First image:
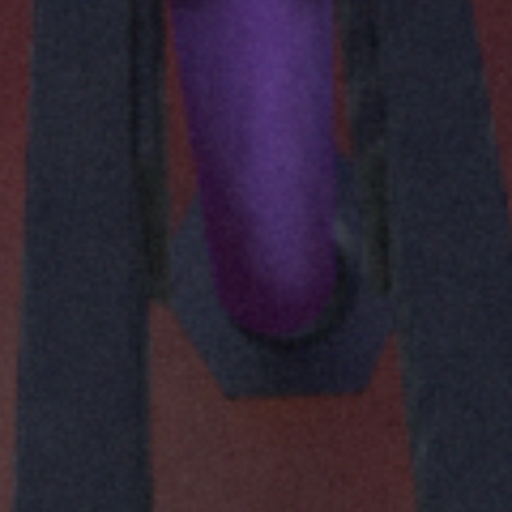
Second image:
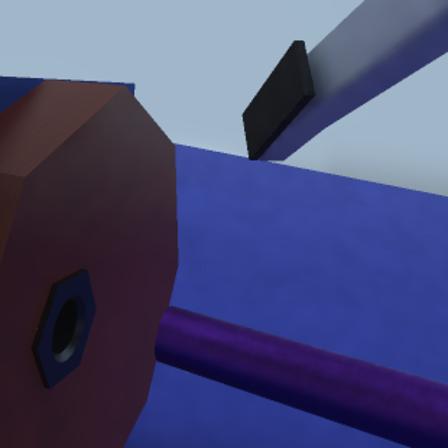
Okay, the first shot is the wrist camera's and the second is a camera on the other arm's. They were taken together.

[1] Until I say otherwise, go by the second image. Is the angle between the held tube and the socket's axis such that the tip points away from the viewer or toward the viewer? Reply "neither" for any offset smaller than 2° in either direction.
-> neither
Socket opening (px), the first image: (286, 271)
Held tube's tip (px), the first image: (272, 270)
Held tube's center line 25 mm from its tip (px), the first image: (266, 188)
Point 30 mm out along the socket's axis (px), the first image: (281, 183)
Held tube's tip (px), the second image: (165, 333)
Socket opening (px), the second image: (69, 328)
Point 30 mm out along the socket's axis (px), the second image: (220, 376)
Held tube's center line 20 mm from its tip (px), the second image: (280, 369)
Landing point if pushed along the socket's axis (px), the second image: (73, 306)
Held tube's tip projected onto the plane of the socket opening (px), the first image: (276, 320)
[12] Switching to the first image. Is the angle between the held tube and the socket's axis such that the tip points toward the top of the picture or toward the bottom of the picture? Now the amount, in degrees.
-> Down, 1°
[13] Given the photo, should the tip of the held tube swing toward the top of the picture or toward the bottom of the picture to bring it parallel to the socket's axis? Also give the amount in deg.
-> Up, 1°
